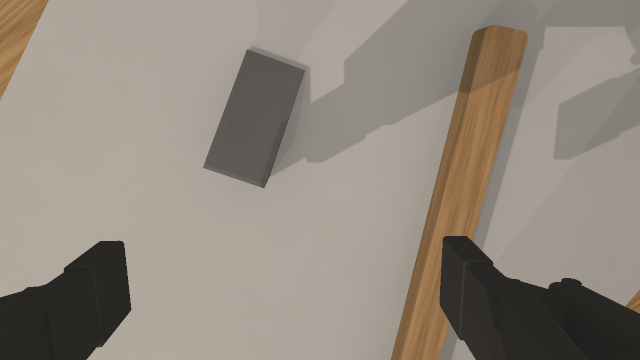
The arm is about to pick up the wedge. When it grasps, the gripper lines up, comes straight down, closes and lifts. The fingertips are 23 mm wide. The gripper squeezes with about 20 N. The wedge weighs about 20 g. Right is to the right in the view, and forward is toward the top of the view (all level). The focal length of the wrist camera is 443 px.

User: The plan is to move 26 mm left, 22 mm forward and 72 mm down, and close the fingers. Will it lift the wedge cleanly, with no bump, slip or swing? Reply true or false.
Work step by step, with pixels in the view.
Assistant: Open fingertips: [130, 172] and [349, 169]
Their height above the table: 7 mm
Way in: clear.
The fingers overlap it by 17 mm from their tips.
Width at the pads: 32 mm
Once gripped, the pads press on it about 10° from head-on.
Weight: about 20 g
Center of mass: [252, 131], 17 mm horizontally from the middle of where it's gripped
The pads can hold that.
Answer: true

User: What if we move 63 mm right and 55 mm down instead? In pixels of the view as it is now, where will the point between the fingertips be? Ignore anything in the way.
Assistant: [426, 224]

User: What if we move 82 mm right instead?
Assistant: [519, 272]

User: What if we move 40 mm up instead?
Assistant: [276, 340]

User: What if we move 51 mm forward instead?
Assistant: [282, 125]
